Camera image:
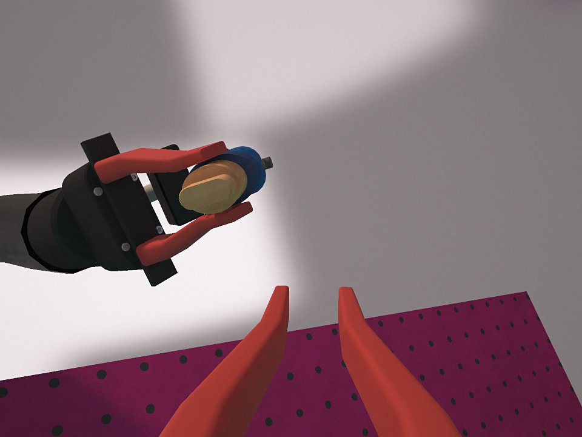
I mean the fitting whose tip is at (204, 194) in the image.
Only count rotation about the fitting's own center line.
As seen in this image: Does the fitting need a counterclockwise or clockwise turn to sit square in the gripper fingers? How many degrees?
counterclockwise, 4.4°

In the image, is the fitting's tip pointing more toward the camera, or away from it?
toward
